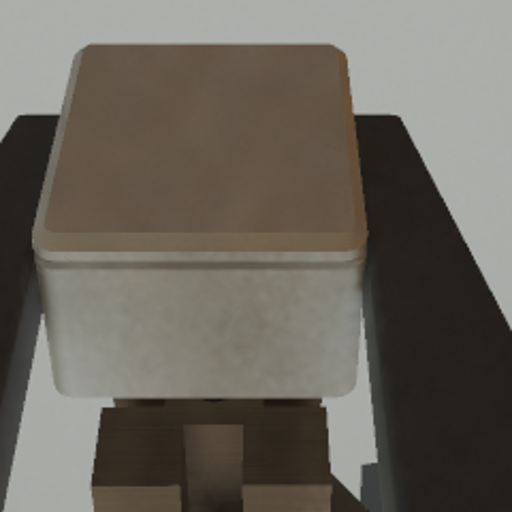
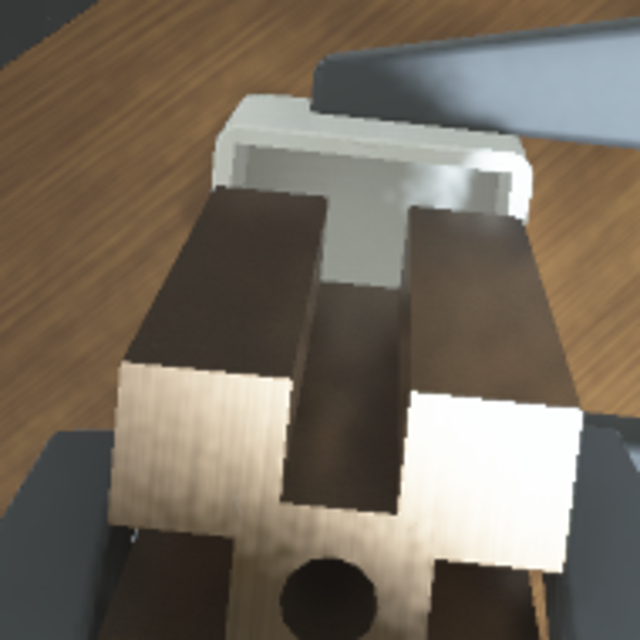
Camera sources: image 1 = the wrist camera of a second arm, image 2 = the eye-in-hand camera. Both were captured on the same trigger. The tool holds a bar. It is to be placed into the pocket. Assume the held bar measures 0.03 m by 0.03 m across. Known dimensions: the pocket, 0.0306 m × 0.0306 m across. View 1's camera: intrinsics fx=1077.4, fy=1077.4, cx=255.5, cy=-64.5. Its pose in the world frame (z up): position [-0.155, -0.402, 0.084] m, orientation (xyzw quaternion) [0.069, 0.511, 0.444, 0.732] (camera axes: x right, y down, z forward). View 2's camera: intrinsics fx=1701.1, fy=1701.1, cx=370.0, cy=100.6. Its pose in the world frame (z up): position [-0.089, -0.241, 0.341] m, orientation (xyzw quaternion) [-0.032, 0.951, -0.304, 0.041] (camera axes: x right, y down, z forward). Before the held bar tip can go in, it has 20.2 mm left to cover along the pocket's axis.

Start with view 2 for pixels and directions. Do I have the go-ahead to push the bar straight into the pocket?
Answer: Yes. It's lined up and straight, so push it straight in.
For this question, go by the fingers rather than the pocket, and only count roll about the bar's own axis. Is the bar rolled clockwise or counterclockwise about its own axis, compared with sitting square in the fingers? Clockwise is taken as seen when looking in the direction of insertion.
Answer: clockwise
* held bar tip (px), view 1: (214, 381)
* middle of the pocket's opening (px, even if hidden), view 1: (210, 278)
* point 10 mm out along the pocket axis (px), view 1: (211, 331)
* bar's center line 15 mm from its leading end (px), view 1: (217, 448)
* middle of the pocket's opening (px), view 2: (359, 293)
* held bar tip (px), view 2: (353, 349)
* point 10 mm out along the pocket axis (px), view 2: (356, 318)
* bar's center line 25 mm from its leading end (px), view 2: (344, 437)
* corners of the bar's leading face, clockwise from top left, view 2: (215, 184), (522, 217), (487, 508), (189, 477)
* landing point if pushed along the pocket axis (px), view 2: (359, 295)
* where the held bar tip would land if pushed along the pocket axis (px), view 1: (211, 278)
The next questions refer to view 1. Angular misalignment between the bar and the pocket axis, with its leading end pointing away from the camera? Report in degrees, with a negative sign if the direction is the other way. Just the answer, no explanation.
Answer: 0
